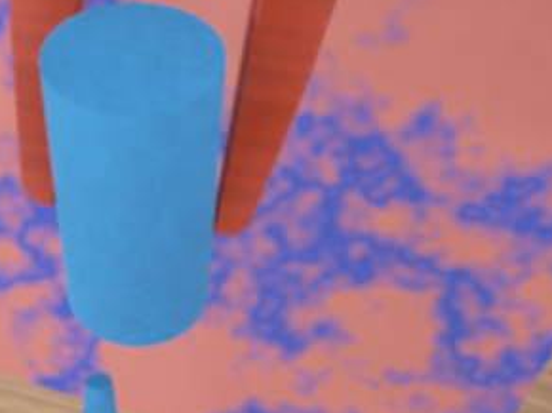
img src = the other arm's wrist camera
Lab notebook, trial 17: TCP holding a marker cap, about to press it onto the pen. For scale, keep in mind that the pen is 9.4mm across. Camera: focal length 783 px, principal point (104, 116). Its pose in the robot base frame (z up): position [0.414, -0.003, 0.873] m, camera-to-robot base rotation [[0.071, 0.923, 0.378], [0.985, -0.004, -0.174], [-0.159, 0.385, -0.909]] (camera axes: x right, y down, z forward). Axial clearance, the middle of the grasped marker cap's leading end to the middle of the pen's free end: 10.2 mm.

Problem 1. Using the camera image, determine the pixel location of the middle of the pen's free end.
(98, 380)
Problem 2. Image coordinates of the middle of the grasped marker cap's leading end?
(137, 286)
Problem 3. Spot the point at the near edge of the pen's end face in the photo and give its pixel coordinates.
(98, 389)
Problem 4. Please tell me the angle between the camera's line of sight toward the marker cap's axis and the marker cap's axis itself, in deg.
36
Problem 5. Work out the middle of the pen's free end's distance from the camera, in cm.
8.7 cm
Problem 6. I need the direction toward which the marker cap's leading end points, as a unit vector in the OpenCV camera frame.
[0.04, 0.75, 0.66]
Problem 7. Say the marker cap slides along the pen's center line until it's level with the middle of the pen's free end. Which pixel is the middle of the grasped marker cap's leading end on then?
(138, 370)
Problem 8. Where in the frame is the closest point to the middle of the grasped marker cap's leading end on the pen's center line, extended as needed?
(96, 294)
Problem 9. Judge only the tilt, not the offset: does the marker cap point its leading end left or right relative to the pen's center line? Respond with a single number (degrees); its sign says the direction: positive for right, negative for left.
1
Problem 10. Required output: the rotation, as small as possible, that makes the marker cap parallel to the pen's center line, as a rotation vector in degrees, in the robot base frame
[-1, -23, 3]
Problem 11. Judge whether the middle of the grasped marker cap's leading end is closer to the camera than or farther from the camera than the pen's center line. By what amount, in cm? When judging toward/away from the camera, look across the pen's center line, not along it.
0.15 cm farther
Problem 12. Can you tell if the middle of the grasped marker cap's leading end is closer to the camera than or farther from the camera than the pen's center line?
farther
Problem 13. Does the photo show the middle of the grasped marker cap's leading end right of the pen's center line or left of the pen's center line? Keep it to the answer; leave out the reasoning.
right
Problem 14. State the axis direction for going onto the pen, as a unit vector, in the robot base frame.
[1.00, -0.04, 0.08]
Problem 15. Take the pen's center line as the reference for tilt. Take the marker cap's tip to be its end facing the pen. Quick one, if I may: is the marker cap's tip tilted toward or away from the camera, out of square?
Away
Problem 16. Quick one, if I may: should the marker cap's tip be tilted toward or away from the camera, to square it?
Toward
